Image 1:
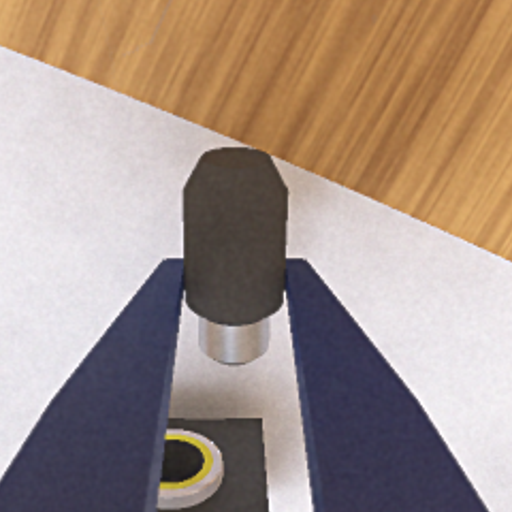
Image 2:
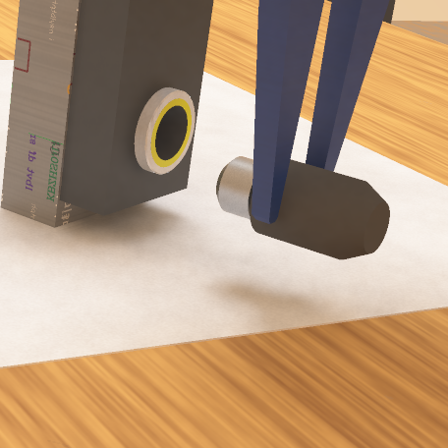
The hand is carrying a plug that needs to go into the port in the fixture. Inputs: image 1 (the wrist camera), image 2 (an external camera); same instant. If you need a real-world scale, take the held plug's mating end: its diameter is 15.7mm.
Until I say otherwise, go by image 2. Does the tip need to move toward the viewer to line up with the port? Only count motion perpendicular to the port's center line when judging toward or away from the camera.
no
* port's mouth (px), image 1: (170, 460)
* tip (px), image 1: (233, 351)
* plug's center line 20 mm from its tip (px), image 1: (234, 272)
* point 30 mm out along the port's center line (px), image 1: (164, 359)
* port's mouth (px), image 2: (171, 133)
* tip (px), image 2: (227, 181)
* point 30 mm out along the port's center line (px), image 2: (259, 160)
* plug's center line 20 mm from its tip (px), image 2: (290, 201)
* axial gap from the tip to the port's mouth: 30 mm
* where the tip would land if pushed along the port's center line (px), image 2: (139, 153)
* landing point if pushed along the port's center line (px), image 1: (233, 451)

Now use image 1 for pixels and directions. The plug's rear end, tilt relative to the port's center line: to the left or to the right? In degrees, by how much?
0°

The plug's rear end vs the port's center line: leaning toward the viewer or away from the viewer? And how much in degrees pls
1° toward

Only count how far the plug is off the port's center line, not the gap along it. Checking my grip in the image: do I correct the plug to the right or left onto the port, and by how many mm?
Left, 15 mm

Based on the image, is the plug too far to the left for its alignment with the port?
No
